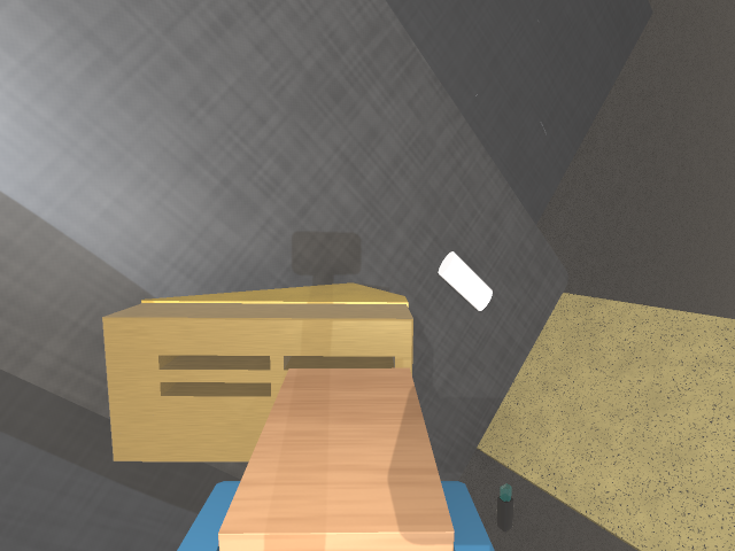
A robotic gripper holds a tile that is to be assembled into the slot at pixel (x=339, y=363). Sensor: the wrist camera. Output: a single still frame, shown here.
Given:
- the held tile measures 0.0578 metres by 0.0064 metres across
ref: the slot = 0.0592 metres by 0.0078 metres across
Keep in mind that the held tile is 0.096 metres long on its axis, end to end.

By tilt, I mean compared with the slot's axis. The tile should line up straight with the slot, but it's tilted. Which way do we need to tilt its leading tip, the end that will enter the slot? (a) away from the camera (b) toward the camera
a

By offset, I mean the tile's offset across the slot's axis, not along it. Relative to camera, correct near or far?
Far

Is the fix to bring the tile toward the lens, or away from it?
Away from the lens, 2.6 mm.

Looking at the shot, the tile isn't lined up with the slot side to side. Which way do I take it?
Left

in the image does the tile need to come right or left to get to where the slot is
left

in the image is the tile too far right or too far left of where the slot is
too far right
